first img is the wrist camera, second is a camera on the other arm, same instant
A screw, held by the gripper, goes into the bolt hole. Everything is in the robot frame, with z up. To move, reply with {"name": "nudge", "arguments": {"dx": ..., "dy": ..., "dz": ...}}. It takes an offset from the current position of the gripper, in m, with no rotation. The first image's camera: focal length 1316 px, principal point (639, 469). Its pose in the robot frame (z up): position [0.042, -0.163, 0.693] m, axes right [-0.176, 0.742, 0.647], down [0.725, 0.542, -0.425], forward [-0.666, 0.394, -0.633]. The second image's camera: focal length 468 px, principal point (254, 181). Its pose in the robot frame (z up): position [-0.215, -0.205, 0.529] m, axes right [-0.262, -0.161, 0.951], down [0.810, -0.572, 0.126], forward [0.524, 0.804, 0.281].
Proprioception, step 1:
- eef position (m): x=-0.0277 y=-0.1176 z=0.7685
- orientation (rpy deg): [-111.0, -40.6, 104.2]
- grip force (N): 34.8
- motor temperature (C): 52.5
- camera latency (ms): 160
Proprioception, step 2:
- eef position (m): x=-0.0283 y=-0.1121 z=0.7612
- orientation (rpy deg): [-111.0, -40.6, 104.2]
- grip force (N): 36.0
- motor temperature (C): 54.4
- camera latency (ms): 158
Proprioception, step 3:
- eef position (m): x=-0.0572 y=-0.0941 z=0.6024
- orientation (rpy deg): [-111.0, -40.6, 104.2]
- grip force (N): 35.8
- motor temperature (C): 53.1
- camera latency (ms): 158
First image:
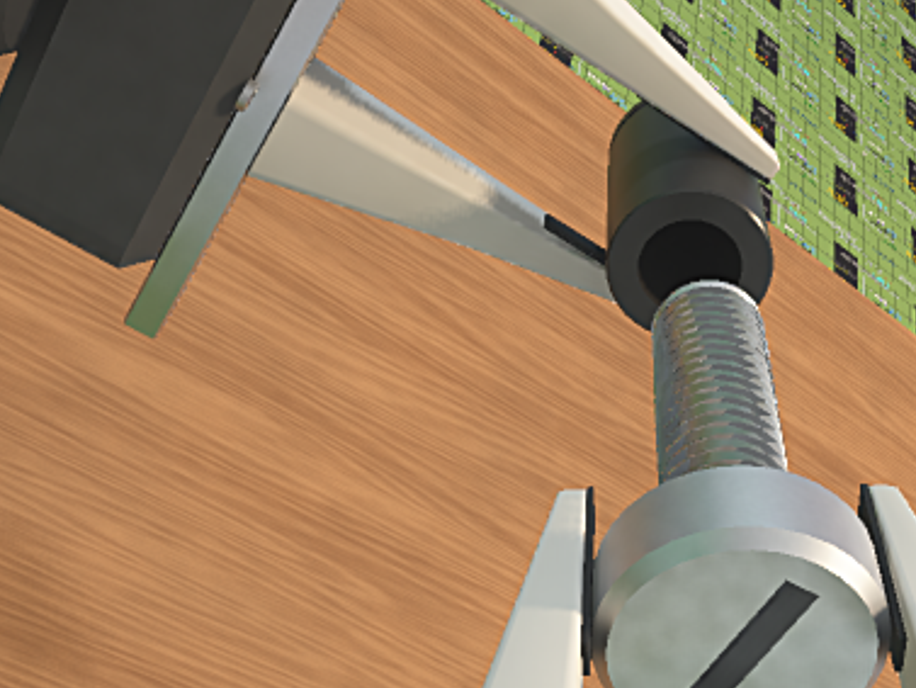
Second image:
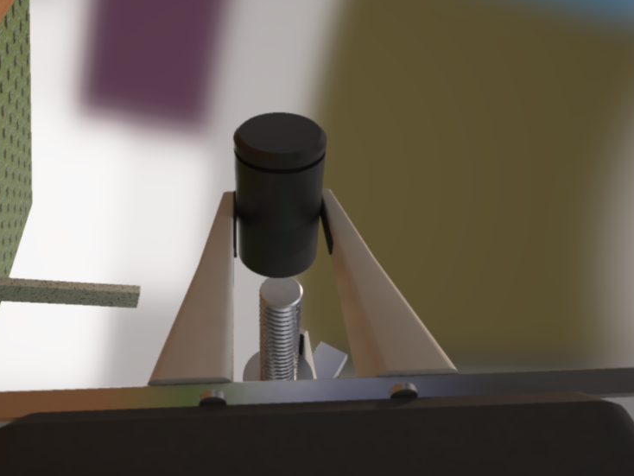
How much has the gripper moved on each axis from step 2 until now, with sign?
x=-0.0289 y=0.0180 z=-0.1588
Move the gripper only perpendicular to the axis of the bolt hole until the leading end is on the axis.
{"name": "nudge", "arguments": {"dx": 0.0005, "dy": -0.0005, "dz": -0.0018}}
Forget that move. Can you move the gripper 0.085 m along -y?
{"name": "nudge", "arguments": {"dx": 0.0000, "dy": -0.0850, "dz": 0.0000}}
